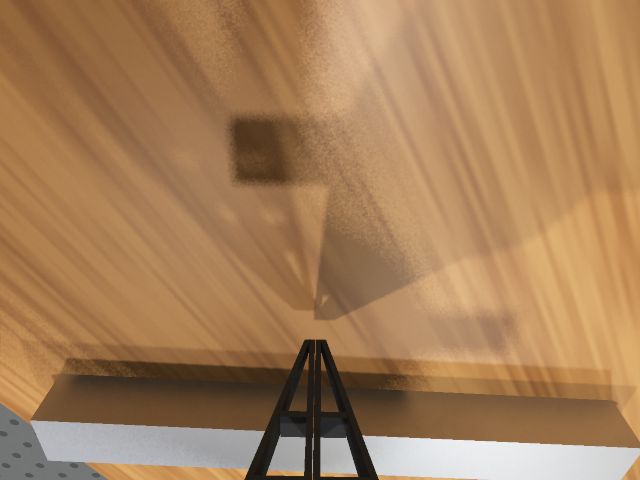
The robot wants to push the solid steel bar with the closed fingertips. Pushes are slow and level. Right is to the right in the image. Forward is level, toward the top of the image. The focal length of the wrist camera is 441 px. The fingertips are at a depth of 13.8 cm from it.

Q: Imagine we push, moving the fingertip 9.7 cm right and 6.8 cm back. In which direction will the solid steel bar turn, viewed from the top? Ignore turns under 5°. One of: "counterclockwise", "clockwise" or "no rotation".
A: clockwise

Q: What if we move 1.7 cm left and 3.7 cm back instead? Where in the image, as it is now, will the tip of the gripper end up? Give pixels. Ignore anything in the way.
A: [268, 418]

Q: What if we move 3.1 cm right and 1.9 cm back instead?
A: [408, 385]
